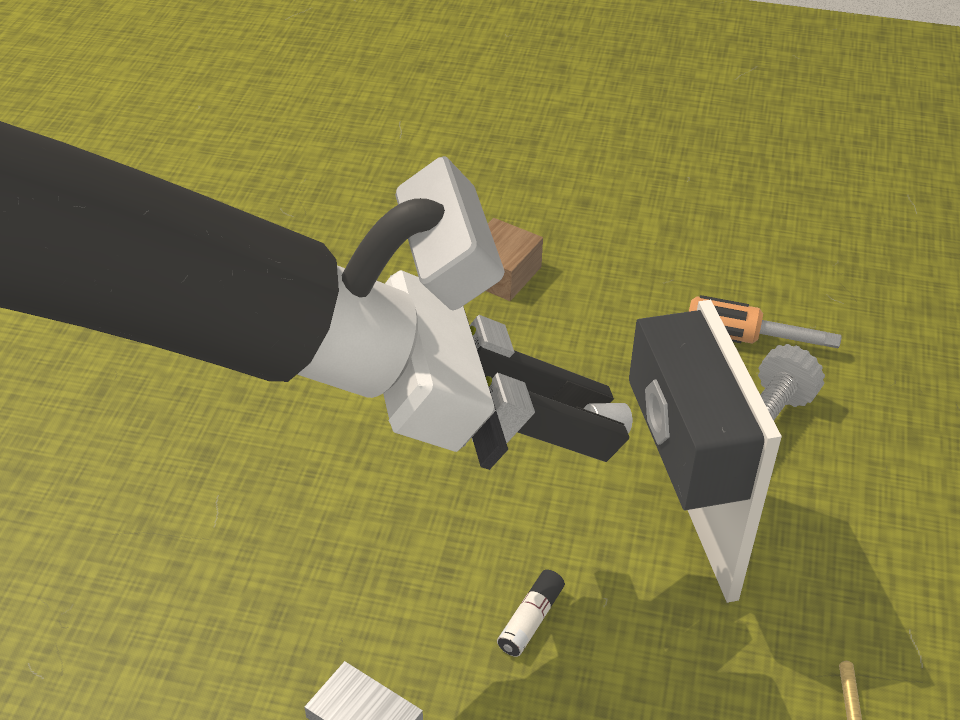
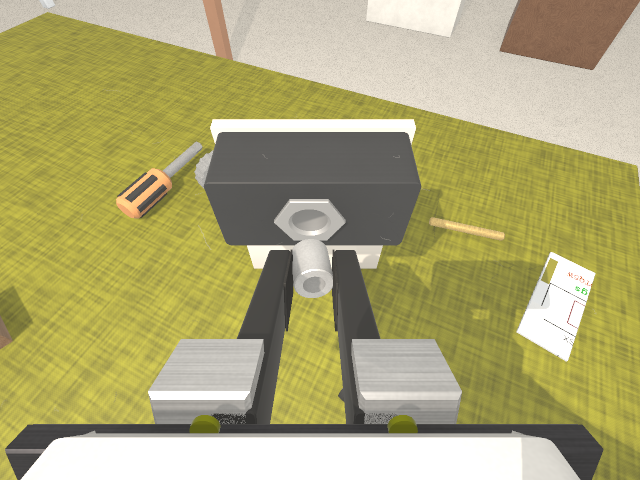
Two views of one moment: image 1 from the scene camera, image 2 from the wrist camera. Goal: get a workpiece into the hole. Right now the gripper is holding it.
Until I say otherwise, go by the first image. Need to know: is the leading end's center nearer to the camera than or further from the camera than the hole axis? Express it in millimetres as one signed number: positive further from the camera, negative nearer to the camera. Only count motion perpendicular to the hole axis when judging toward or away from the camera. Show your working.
The first image: leading end at [623, 419], hole at [655, 412]
The second image: leading end at [309, 253], hole at [309, 223]
Let g be the gap along the axis, d the offset away from the first image's camera, and s the offset downward in the first image
s ≈ 0.8 mm
In the first image it looks 16.2 mm out along the axis: 0.96 g + 0.28 d = 16.2
In the second image it looks 0.2 mm across the axis (right is positive): -0.63 d + 0.78 s = 0.2
Solving: g = 16.7 mm, d = 0.7 mm
So: 0.7
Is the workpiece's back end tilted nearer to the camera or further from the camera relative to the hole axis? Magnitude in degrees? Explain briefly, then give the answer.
If it were straight, the workpiece would be seen about 75° from end-on
It's seen about 58° from end-on
Its back end leans 75 - 58 = 17° nearer to the camera, so its leading end points further from the camera
So: Nearer, 17°
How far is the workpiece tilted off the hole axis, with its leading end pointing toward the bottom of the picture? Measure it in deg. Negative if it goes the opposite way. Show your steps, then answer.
Leading end at [623, 419]
10 mm back along its center line: [606, 419]
If it were straight, that would be at [604, 422]
The difference has a component of 2.1 px toward the top of the picture
At about 2.0 px/mm, that's 2.1 / 2.0 = 1.0 mm
Its back end leans asin(1.0 / 10) = 6° that way, so its leading end points toward the bottom of the picture
So: 6
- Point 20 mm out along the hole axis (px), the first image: [617, 418]
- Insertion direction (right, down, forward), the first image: [0.98, -0.14, 0.16]
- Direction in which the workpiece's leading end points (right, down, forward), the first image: [0.90, -0.01, 0.44]
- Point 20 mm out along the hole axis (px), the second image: [309, 258]
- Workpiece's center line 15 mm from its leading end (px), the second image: [312, 276]
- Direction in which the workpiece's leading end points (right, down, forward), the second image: [-0.12, -0.61, 0.79]
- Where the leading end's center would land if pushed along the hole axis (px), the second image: [310, 224]
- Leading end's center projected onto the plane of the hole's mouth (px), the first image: [654, 414]
